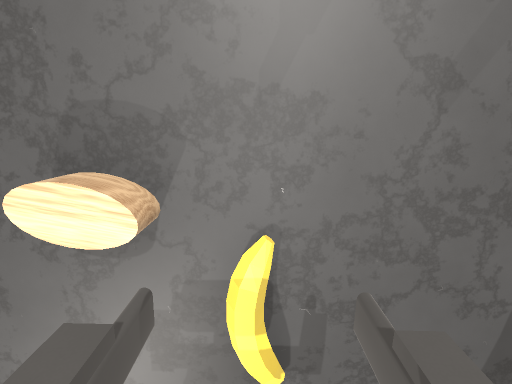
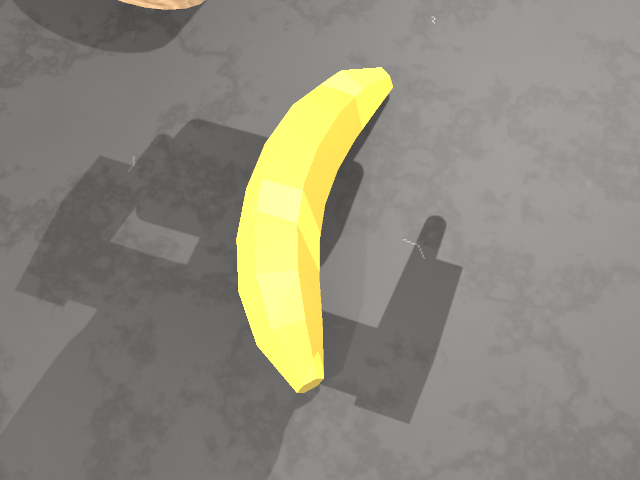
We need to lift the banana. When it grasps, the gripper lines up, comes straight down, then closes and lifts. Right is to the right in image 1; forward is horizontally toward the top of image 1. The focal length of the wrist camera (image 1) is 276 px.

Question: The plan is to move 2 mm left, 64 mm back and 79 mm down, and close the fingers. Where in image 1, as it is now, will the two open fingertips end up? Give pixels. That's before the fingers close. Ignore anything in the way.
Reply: (194, 316) and (311, 318)

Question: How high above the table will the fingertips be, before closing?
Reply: 4 mm

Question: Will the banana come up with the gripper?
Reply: Yes.

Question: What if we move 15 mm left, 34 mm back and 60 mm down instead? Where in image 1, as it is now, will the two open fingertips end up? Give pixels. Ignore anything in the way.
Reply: (168, 296) and (300, 299)

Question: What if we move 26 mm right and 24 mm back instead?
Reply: (210, 350) and (403, 355)

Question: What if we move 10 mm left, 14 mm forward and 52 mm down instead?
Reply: (166, 239) and (312, 242)

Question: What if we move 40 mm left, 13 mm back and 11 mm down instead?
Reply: (88, 316) and (269, 320)

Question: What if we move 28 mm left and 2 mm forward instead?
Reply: (96, 304) and (296, 308)

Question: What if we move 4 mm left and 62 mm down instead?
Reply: (181, 251) and (317, 254)

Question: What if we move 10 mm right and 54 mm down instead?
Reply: (198, 257) and (341, 260)
